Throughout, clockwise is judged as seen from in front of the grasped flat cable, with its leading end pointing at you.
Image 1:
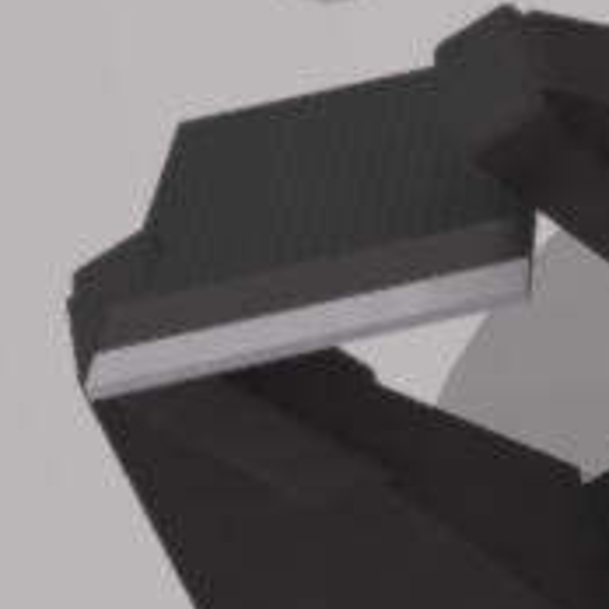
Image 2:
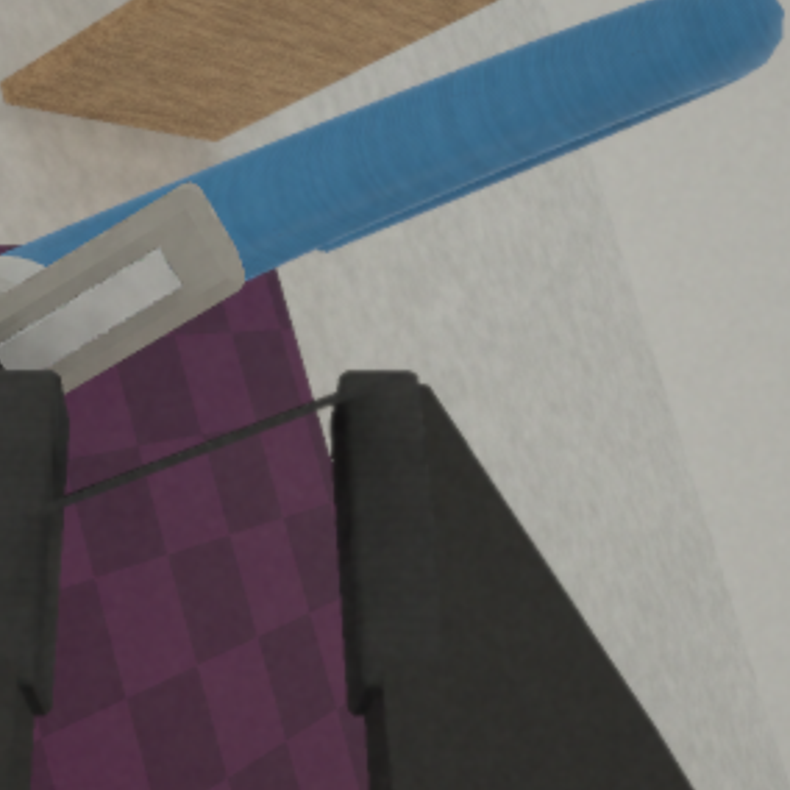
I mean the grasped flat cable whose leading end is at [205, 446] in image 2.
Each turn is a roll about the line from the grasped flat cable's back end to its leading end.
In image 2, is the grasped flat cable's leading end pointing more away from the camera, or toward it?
Away
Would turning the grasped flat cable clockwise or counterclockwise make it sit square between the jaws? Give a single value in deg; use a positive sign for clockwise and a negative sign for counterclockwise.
-21
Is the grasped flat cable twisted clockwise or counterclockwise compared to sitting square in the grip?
Clockwise
